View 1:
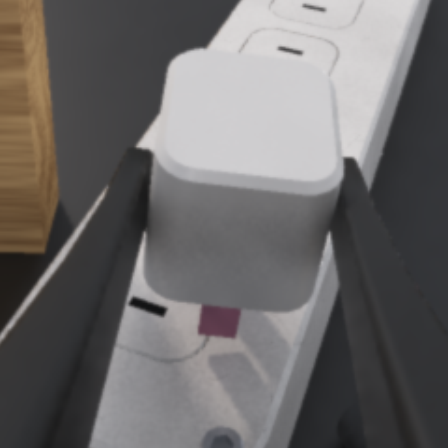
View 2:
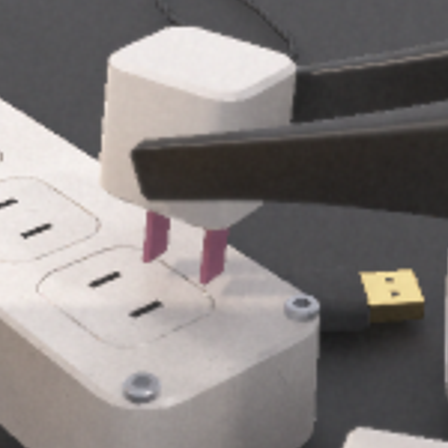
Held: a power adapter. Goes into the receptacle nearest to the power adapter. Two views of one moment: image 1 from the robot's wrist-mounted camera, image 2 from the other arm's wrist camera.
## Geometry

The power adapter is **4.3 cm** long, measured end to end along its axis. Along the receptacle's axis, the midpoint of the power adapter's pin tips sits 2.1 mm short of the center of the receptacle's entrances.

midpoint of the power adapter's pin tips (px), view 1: x=218, y=300
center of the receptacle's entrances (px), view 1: x=163, y=278
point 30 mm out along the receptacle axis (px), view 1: x=161, y=147
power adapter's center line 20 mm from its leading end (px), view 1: x=233, y=218
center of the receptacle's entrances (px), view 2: x=125, y=294
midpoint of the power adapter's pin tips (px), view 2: x=182, y=268
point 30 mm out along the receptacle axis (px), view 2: x=125, y=149
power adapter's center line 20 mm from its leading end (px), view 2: x=192, y=171
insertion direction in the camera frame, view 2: [-0.05, 0.94, 0.32]
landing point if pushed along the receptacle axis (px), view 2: x=182, y=277
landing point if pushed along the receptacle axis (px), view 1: x=218, y=309

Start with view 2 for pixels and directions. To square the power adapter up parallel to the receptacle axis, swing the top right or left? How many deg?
4.7 degrees left

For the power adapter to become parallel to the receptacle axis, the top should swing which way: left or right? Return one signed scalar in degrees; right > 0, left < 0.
-4.7

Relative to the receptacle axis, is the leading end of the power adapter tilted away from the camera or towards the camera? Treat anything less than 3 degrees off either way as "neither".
towards

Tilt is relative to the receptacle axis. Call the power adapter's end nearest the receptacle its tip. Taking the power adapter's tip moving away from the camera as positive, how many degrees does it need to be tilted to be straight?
3.6°

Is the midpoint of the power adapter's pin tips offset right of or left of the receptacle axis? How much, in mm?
10.6 mm right

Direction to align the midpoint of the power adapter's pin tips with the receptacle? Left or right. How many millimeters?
10.6 mm left

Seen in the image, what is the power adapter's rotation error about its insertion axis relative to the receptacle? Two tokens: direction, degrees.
anticlockwise 18.5

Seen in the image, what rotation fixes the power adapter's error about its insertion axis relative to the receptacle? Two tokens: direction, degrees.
clockwise 18.5

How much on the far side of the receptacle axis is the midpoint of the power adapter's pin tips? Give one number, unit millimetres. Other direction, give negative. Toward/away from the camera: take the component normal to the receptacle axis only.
5.1
